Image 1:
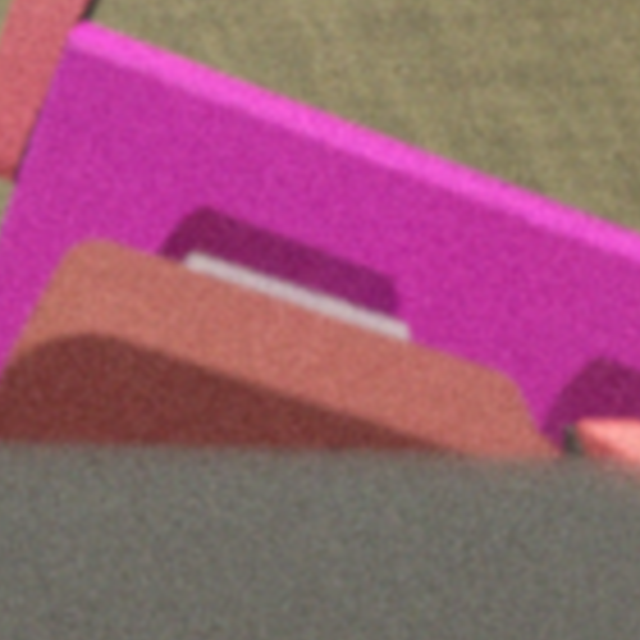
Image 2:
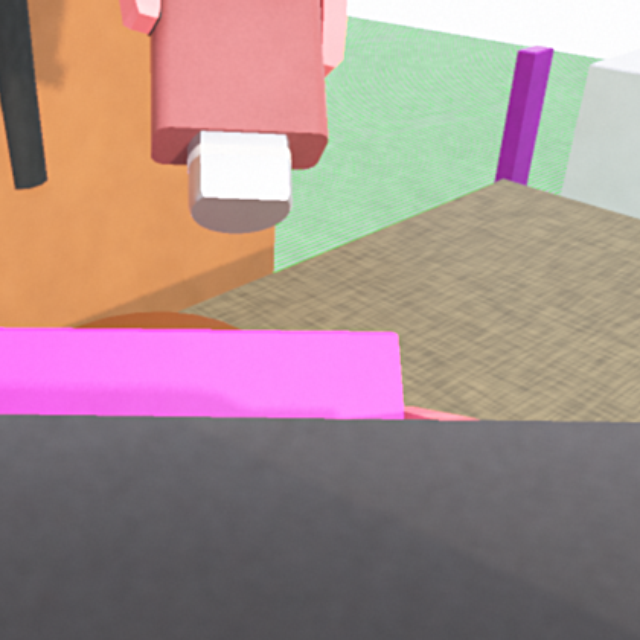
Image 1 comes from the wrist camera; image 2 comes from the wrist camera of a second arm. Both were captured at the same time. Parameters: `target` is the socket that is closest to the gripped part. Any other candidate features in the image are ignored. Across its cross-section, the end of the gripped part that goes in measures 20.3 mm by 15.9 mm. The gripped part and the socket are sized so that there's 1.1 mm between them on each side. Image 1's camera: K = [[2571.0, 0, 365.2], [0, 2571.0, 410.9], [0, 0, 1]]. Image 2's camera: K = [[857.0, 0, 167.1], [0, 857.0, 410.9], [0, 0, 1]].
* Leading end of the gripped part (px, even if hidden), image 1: (275, 359)
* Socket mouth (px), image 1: (270, 314)
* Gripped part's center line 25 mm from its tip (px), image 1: (273, 434)
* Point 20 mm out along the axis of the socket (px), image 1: (268, 359)
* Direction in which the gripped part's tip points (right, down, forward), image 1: [-0.03, -0.22, 0.98]
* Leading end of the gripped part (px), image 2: (240, 211)
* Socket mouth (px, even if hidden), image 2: (243, 358)
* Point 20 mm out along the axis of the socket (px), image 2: (239, 260)
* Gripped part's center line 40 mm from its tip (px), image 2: (234, 35)
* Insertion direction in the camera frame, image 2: [0.01, 0.97, -0.25]
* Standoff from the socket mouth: 29.4 mm
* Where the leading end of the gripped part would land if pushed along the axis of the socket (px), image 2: (245, 355)
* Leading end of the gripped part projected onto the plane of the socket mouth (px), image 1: (277, 292)
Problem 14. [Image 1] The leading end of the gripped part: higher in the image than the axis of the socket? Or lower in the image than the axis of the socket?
Higher
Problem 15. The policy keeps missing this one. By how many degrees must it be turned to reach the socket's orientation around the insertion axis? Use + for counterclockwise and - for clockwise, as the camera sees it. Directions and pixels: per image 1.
-2°
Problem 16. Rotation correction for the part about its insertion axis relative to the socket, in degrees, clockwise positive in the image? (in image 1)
+2
